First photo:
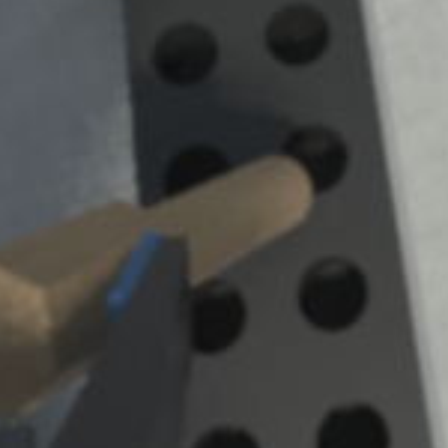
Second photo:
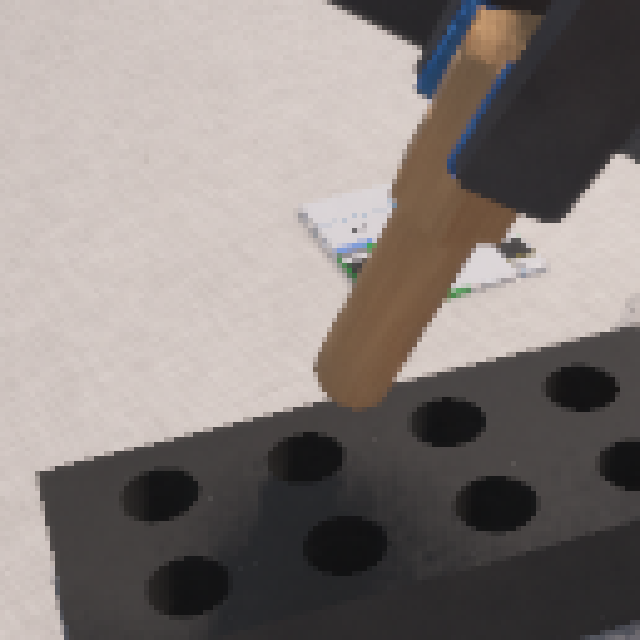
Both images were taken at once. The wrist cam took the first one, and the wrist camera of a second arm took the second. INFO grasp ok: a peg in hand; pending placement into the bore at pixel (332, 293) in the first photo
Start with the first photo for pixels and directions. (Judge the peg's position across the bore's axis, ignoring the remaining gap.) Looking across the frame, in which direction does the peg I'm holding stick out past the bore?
To the left.

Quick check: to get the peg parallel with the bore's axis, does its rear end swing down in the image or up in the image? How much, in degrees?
Up, 19.9°

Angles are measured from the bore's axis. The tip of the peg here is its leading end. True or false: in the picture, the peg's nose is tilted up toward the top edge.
True

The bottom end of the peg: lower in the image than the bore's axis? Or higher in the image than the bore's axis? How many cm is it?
Higher, 1.64 cm

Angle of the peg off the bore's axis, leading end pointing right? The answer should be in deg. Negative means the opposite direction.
19.4
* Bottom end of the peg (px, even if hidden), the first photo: (281, 190)
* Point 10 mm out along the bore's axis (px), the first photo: (328, 292)
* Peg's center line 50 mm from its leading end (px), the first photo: (101, 283)
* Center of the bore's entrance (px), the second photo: (447, 421)
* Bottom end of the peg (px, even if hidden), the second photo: (349, 379)
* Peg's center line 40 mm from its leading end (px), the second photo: (443, 212)
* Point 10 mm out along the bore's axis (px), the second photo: (445, 374)
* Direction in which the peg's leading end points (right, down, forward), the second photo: [-0.34, 0.52, 0.78]
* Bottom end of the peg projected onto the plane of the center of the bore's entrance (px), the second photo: (357, 464)
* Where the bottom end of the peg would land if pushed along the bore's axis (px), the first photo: (293, 202)

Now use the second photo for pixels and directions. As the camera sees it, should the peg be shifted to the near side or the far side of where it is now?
the far side

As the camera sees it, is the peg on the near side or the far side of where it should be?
the near side
